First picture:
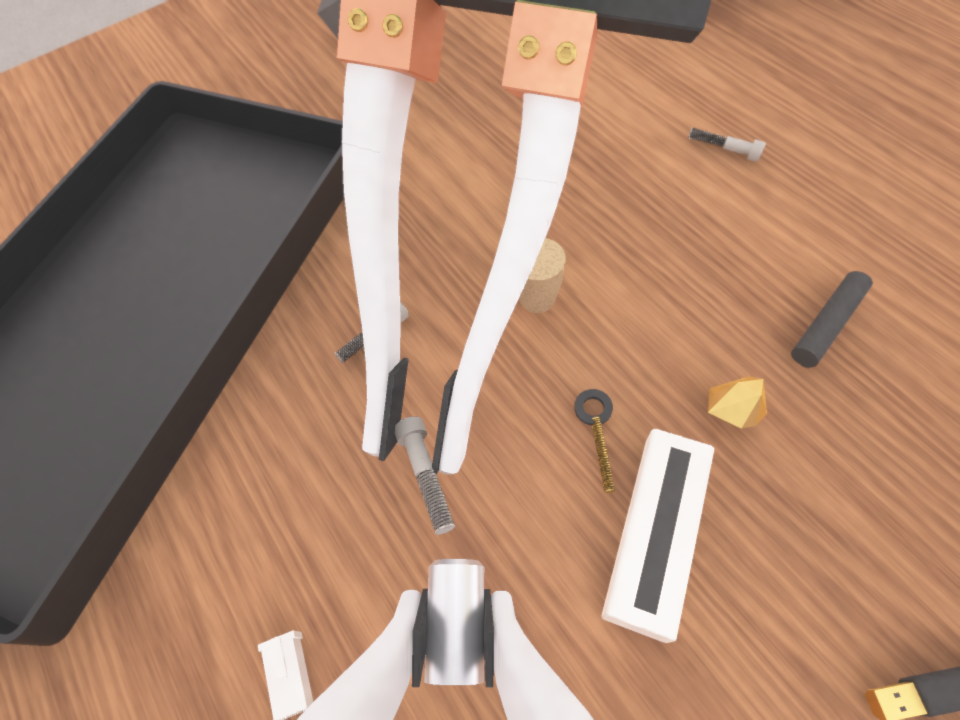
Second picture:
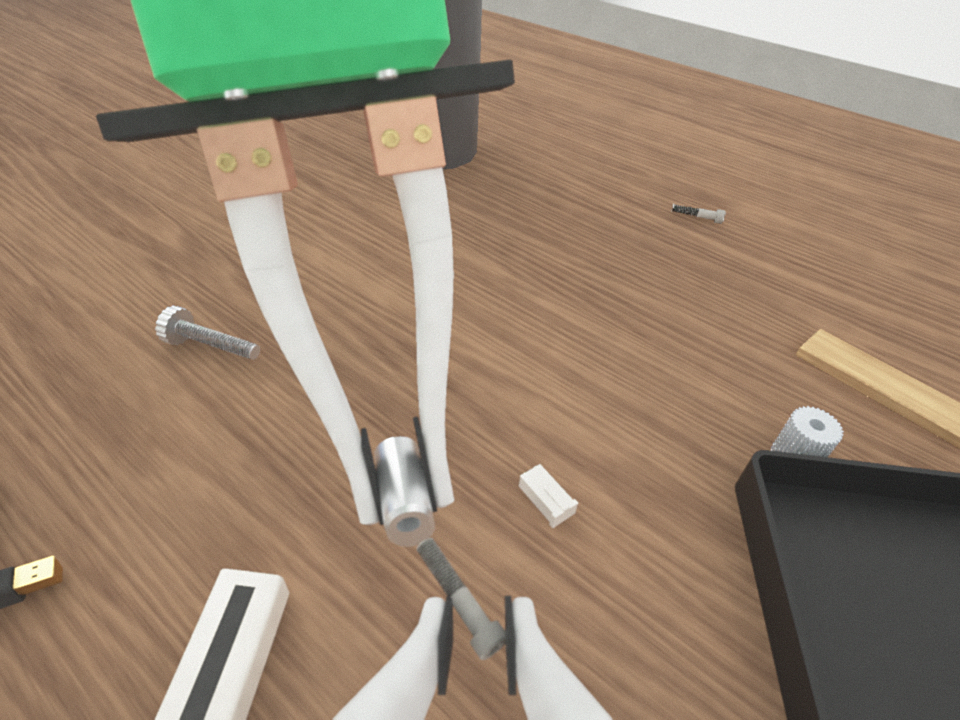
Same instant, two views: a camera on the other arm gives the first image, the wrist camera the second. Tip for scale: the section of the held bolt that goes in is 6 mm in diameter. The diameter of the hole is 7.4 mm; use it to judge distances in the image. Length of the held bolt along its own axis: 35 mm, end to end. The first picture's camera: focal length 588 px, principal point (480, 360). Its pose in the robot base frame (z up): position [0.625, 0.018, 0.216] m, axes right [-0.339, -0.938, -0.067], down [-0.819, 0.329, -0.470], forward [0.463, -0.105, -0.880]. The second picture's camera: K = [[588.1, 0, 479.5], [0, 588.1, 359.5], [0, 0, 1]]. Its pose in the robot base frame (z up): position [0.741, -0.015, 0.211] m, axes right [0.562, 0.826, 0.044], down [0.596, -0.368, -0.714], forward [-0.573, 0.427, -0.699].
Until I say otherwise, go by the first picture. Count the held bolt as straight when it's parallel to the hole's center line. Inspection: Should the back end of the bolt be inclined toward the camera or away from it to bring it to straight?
The back end should be inclined 9.9° toward the camera.
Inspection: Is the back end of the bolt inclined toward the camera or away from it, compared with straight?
The back end is inclined 9.9° away from the camera.
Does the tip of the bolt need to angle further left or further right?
Further left
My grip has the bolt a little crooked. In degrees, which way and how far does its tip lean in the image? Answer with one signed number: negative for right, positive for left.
-21.0°
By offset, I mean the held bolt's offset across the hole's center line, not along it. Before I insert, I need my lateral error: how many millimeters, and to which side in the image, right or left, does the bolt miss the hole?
3.6 mm, left
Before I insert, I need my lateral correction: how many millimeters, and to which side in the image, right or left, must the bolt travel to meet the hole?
3.6 mm, right
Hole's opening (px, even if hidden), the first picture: (457, 561)
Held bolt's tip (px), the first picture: (445, 529)
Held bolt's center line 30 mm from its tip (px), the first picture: (412, 437)
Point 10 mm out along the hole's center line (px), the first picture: (458, 523)
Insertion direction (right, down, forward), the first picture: [-0.01, 0.92, -0.40]
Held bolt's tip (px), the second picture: (424, 544)
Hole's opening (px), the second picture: (408, 524)
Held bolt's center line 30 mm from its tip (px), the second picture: (484, 632)
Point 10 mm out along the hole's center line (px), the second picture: (413, 553)
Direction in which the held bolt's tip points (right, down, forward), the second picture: [-0.58, -0.62, 0.53]
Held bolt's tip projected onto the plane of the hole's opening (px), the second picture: (420, 521)
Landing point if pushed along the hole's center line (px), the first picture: (444, 560)
